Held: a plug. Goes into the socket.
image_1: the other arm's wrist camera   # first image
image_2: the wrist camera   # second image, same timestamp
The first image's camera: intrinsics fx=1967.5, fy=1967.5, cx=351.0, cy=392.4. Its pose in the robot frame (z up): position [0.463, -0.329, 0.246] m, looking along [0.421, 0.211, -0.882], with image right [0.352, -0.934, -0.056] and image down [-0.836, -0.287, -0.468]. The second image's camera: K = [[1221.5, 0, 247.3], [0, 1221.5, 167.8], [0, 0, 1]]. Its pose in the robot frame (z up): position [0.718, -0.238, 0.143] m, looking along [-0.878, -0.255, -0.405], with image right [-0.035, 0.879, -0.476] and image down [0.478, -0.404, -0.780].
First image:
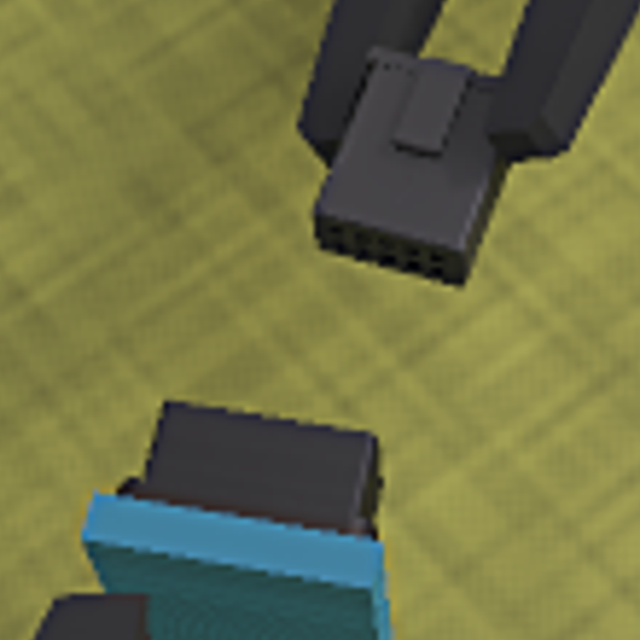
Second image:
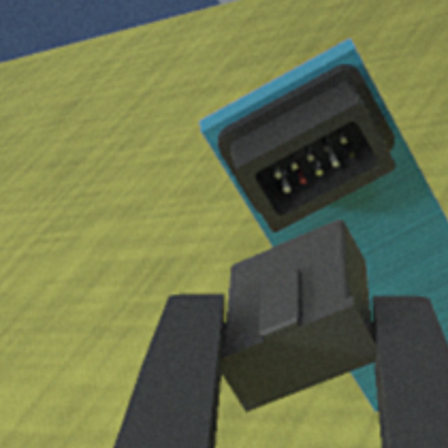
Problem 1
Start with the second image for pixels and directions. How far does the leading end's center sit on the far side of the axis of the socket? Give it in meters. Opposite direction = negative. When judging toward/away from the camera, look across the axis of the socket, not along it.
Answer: +0.001
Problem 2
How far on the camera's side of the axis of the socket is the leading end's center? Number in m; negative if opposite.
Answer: -0.001
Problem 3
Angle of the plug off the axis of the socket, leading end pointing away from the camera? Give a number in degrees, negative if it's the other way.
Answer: 0
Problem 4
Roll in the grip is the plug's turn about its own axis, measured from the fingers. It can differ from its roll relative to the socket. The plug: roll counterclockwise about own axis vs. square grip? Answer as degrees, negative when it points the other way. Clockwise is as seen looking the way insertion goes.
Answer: +27
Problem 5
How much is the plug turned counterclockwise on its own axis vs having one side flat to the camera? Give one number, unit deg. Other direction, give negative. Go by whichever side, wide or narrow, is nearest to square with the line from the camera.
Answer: +26
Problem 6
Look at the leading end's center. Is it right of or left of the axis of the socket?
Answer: left
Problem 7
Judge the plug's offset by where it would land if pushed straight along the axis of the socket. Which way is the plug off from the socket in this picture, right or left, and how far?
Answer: Left, 7 mm
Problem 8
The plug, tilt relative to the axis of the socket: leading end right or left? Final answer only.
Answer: right
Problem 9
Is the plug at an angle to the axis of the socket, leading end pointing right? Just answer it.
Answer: yes
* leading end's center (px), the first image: (387, 251)
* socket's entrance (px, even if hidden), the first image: (275, 445)
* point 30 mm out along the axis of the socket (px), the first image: (333, 212)
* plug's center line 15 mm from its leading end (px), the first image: (430, 144)
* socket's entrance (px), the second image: (316, 169)
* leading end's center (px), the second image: (298, 264)
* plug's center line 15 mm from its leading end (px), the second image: (298, 323)
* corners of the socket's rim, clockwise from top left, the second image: (252, 174), (355, 118), (380, 164), (278, 218)
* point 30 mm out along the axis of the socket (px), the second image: (348, 257)
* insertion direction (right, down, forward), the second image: [-0.10, -0.41, 0.91]
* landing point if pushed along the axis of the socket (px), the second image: (276, 188)
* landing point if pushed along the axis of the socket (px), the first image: (340, 454)
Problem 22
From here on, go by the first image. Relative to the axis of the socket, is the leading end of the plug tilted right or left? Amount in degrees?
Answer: left, 8°
